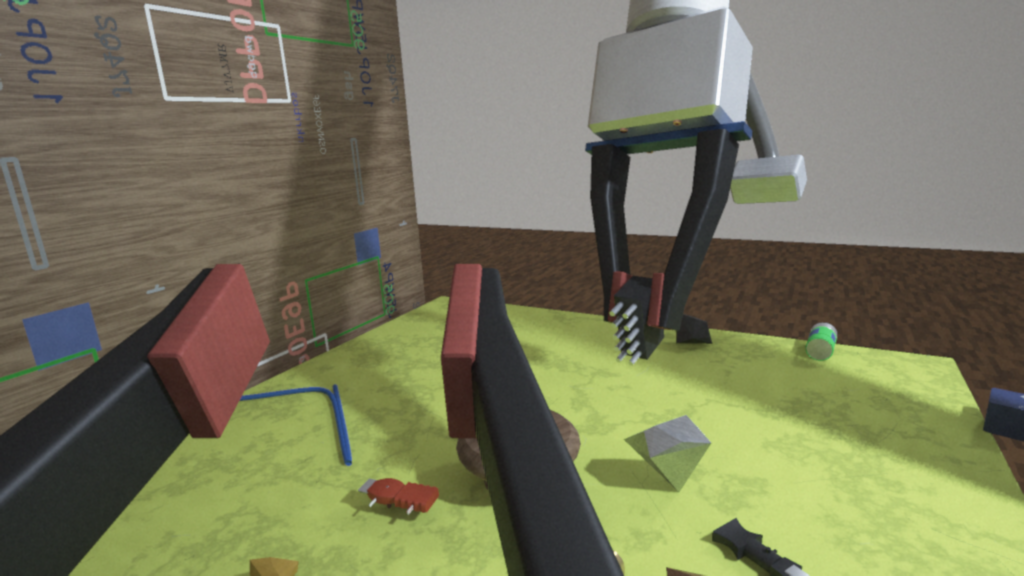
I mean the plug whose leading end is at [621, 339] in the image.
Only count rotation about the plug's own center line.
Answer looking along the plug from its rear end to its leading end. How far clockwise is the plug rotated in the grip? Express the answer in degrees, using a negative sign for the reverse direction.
-6
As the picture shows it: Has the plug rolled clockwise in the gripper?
Yes
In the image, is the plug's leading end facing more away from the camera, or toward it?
Toward
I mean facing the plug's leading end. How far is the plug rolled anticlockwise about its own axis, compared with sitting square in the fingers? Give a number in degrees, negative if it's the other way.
-6
